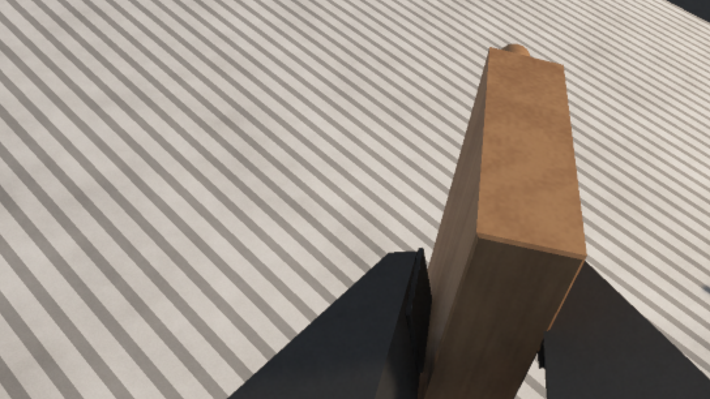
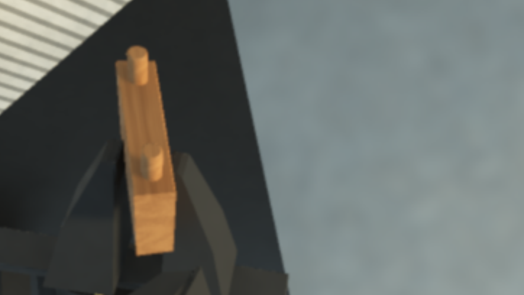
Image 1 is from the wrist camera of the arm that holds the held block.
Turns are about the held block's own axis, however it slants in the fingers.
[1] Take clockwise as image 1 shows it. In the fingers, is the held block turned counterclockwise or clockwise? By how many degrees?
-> 20° clockwise
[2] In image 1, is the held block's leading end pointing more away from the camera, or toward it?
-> away
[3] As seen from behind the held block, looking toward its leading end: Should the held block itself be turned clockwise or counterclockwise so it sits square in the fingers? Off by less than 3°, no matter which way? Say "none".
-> counterclockwise
